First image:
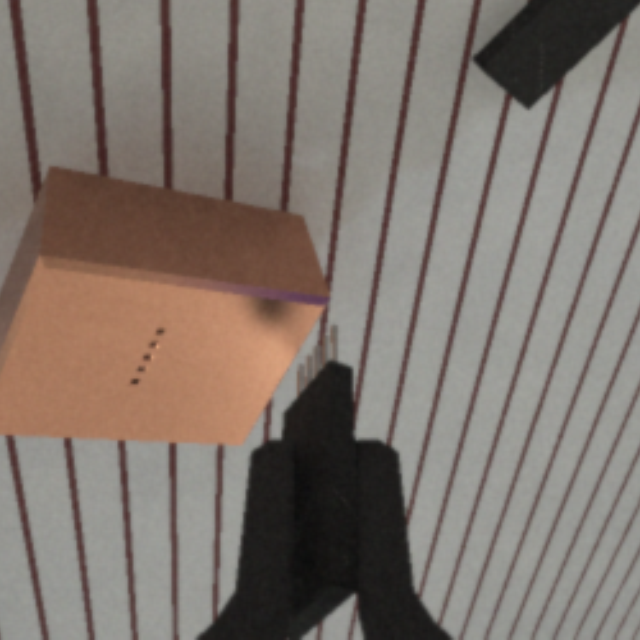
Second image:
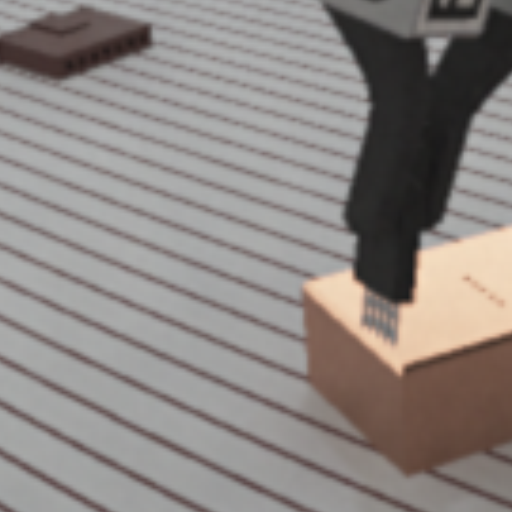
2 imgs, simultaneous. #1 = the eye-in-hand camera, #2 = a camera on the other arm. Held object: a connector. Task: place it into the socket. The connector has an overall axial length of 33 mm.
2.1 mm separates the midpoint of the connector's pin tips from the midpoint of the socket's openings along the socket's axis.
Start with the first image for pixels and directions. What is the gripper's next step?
Tilt the connector's rear end 15.0° right, pivoting on its tip. Roll it 2.7° counterclockwise, as seen from its rear end. Shift the connector 24.0 mm left and 4.4 mm closer to the camera. Then push it straight in.
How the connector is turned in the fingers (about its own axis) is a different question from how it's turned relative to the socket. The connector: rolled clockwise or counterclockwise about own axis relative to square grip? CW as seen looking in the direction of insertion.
clockwise
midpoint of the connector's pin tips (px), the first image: (317, 346)
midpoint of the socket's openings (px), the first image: (147, 357)
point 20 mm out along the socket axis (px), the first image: (155, 503)
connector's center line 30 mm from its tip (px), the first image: (315, 583)
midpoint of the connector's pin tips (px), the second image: (378, 337)
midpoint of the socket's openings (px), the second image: (484, 290)
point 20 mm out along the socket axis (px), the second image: (481, 173)
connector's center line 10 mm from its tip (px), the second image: (384, 271)
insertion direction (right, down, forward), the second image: [0.01, 0.95, 0.30]
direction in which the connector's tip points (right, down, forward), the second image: [-0.11, 0.99, 0.07]
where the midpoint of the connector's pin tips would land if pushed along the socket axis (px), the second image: (378, 349)
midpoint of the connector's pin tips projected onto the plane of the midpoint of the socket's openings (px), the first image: (313, 334)
